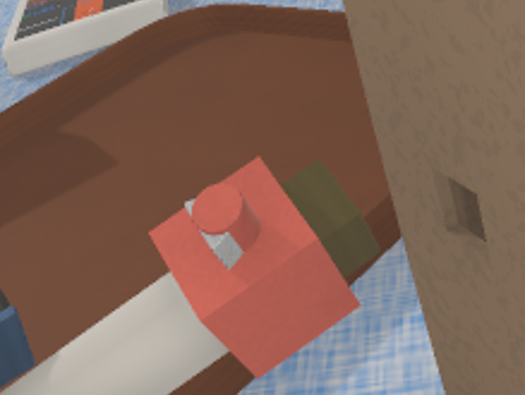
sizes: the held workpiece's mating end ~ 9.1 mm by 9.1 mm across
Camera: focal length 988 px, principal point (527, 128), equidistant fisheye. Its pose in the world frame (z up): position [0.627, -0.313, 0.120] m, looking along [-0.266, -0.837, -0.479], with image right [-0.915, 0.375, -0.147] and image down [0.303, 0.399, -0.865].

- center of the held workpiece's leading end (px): (350, 205)
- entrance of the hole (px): (460, 213)
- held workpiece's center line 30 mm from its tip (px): (134, 357)
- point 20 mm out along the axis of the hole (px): (312, 292)
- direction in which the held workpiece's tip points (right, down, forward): [0.79, -0.56, 0.27]
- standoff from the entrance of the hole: 11 mm
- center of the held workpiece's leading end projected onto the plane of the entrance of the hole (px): (433, 163)
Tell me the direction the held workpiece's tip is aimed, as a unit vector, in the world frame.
[-0.96, -0.15, 0.24]
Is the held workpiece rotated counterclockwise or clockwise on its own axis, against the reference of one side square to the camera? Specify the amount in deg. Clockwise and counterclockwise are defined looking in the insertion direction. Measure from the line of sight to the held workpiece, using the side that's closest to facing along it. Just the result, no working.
counterclockwise, 34°
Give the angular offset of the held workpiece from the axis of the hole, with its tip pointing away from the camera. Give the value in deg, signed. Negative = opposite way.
-14
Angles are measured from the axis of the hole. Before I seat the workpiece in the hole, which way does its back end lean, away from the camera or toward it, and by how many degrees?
Away from the camera, by 14 degrees.
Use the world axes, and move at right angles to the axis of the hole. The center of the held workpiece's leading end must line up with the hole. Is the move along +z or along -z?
-z
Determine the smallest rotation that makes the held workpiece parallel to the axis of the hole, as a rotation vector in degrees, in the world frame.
[4, -13, 7]
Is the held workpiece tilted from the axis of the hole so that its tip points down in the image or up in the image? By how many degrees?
up, 7°
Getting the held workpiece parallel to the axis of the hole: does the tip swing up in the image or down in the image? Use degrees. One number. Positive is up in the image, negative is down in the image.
-7
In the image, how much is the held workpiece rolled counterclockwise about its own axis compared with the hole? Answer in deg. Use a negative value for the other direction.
-22
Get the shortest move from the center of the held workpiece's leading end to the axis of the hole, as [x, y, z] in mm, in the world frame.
[-1.1, 3.7, -5.4]
